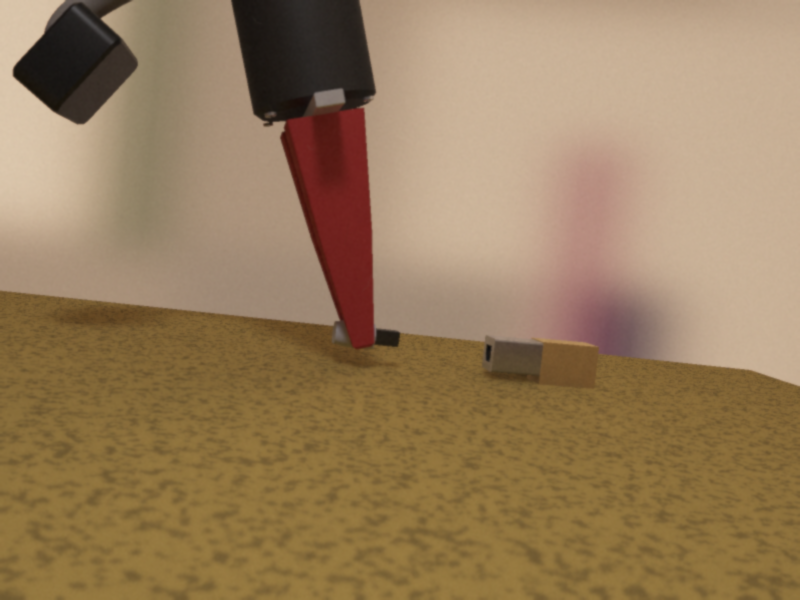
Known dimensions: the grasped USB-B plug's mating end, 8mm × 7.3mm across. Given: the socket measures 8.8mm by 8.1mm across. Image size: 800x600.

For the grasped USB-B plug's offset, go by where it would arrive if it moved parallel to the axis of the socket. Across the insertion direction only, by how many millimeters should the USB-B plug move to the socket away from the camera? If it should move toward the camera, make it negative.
-4 mm

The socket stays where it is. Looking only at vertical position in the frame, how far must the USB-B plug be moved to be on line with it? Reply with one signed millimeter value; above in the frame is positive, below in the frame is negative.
-3 mm

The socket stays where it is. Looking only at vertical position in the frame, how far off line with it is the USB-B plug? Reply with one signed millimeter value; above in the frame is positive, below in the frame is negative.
+3 mm
